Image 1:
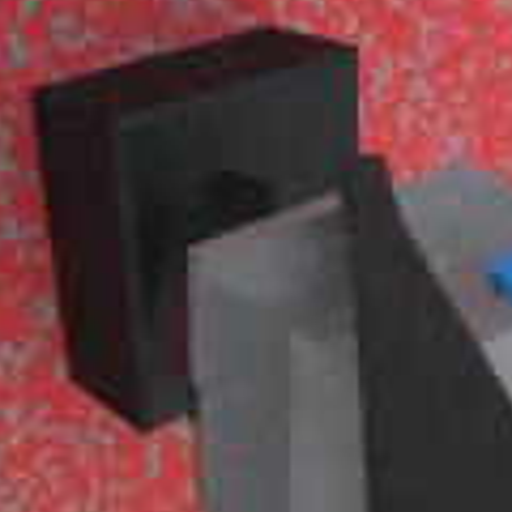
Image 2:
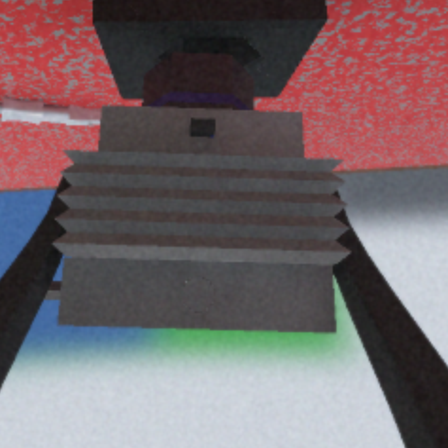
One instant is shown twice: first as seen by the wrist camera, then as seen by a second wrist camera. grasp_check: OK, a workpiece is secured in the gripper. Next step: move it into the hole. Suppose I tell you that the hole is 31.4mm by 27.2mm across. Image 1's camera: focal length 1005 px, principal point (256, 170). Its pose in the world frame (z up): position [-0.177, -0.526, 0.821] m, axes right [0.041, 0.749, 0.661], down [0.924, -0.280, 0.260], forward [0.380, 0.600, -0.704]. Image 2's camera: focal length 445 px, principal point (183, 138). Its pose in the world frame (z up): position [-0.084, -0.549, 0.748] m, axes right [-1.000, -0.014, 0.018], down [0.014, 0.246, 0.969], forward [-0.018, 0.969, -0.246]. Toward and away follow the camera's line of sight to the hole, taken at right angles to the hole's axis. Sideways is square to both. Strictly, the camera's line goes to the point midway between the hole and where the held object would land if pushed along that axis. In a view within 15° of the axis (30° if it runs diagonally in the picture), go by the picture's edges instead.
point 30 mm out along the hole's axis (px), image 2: (212, 157)
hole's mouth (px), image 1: (225, 248)
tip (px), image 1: (220, 297)
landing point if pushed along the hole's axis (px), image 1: (191, 281)
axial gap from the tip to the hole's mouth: 0.008 m
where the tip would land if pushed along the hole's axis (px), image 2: (198, 48)
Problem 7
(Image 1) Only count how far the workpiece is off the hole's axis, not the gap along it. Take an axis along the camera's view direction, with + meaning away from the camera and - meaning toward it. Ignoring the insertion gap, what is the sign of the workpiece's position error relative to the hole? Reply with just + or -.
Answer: -
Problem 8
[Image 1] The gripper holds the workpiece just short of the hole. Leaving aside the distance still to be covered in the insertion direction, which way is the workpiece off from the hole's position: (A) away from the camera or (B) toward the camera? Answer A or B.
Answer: B
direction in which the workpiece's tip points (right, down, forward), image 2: [0.03, -0.96, 0.28]
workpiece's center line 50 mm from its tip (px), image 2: (195, 259)
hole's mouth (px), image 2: (209, 59)
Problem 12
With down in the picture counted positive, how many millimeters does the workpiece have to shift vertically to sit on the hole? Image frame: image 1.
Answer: -8 mm
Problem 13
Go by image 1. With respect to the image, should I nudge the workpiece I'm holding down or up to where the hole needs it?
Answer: up
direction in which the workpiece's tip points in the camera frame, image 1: [-0.64, -0.31, 0.70]
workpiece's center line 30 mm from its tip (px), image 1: (341, 376)
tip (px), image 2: (199, 74)
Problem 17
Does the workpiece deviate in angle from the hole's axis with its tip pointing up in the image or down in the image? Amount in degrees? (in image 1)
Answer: up, 3 degrees
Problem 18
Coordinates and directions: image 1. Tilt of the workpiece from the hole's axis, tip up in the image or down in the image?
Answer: up
